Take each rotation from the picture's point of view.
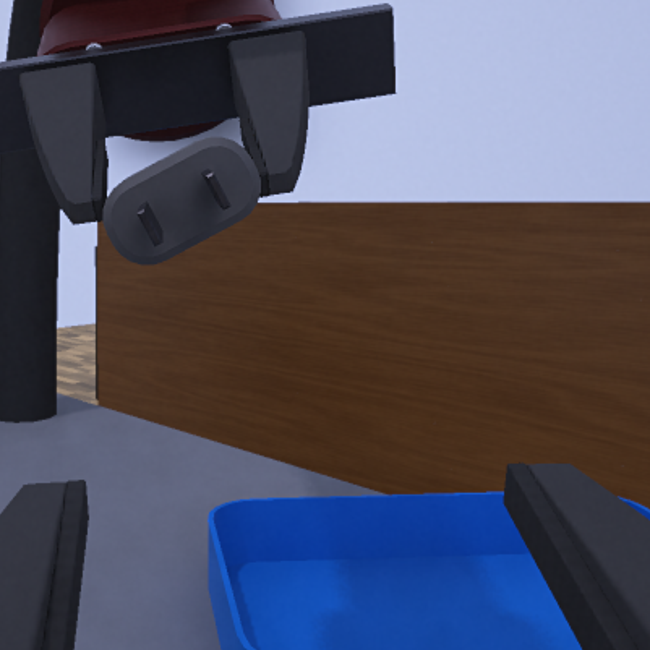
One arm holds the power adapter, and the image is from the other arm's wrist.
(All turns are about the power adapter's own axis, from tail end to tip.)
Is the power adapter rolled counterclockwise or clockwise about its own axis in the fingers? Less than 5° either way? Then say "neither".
Counterclockwise
